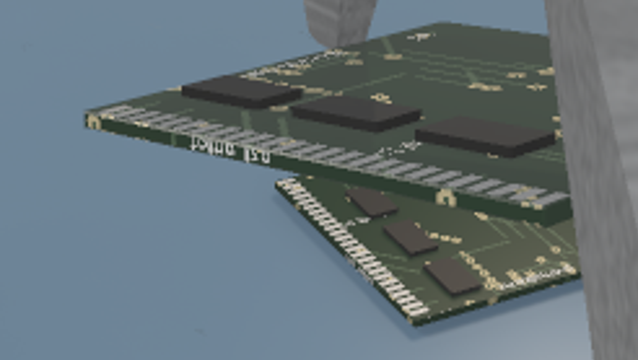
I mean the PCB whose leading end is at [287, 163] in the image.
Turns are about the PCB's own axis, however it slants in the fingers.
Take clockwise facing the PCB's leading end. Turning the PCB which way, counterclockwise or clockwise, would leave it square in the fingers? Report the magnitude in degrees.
14° clockwise
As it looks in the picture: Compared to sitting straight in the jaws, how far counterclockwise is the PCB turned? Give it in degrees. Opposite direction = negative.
14
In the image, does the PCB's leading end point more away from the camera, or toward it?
Toward
